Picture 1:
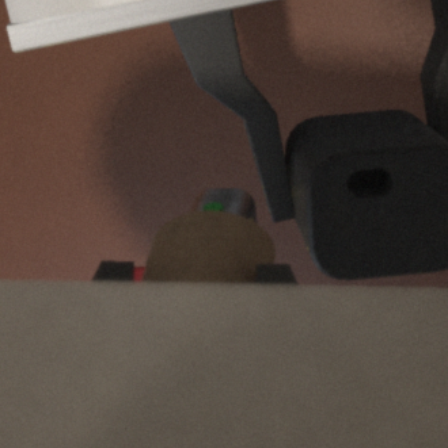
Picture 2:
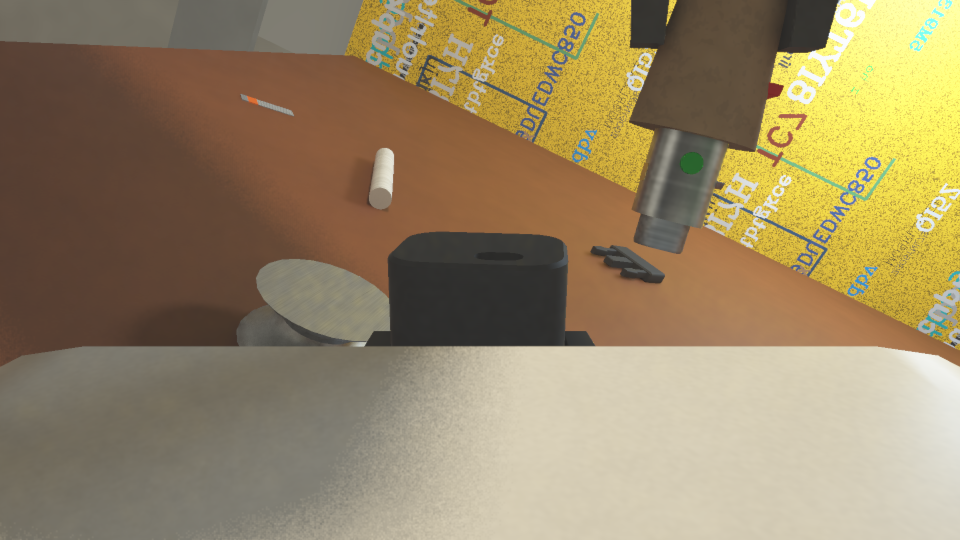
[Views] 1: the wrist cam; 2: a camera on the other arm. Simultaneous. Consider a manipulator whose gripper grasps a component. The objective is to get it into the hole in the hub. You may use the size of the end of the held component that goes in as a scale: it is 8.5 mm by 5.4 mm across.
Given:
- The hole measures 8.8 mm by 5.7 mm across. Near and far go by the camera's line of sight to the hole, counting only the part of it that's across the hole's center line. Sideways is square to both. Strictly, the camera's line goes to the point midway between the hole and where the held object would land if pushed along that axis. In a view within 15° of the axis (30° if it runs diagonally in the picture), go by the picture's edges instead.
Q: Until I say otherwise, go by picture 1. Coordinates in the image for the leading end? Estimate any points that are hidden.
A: (229, 202)
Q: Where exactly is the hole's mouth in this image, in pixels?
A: (370, 183)
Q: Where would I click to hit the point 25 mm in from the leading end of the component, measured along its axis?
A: (206, 269)
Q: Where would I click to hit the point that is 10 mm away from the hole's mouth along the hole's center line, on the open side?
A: (383, 200)
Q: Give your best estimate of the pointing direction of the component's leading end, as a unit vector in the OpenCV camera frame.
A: [0.18, -0.35, 0.92]
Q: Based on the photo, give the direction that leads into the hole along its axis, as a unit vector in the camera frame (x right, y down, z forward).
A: [-0.04, -0.25, 0.97]
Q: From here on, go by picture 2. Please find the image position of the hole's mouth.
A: (498, 256)
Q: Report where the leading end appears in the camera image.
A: (656, 247)
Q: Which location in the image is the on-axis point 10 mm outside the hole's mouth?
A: (499, 199)
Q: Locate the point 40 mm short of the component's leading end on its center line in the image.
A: (731, 5)
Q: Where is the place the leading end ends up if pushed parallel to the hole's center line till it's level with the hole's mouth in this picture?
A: (655, 260)
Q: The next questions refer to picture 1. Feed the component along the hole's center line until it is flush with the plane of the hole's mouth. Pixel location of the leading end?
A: (228, 198)
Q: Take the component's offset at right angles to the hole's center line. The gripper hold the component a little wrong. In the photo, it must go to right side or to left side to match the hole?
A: Right side
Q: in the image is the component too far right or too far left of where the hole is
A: too far left
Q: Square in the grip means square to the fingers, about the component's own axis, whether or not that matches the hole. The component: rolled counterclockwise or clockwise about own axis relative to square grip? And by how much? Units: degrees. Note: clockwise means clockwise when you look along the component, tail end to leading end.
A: counterclockwise, 8°
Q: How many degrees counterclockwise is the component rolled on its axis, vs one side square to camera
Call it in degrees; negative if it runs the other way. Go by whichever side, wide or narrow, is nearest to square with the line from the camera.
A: +23
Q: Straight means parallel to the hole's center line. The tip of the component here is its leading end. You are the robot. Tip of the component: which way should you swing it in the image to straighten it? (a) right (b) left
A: b
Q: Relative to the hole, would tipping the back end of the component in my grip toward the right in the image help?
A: Yes
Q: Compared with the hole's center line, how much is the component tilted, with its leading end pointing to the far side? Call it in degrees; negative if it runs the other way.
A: 0
